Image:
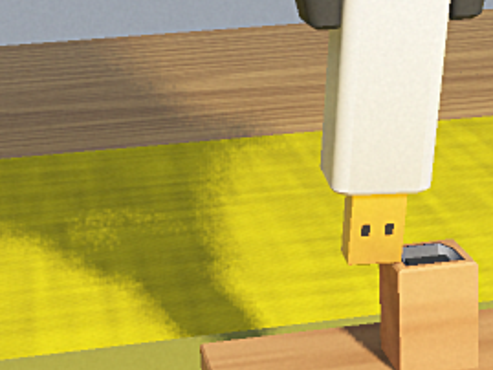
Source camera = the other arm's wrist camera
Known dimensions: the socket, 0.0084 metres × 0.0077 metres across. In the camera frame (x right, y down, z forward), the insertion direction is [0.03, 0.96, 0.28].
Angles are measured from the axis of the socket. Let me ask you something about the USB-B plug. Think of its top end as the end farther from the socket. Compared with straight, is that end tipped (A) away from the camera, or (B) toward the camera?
B

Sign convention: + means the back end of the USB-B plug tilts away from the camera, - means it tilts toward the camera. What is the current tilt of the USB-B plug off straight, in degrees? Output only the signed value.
-7

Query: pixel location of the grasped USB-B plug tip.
[368, 253]

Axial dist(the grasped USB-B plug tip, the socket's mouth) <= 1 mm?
Yes

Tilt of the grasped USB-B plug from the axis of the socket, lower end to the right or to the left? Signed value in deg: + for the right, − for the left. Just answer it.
-6

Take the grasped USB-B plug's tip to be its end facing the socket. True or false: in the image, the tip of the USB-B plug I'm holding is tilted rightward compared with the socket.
False

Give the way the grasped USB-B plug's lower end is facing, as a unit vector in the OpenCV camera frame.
[-0.07, 0.91, 0.41]

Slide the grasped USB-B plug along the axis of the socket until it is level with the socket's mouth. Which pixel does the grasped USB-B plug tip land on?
[368, 259]

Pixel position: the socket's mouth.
[427, 253]

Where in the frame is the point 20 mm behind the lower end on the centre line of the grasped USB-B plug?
[378, 128]

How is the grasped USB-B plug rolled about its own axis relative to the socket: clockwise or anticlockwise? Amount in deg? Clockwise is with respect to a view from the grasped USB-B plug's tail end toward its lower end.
0°

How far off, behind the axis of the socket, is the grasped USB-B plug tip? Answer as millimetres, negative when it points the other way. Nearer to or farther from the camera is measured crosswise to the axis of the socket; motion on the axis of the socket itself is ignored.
-2

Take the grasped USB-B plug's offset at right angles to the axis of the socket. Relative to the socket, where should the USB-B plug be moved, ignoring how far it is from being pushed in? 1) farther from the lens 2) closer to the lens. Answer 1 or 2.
1

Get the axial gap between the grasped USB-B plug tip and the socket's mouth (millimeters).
1
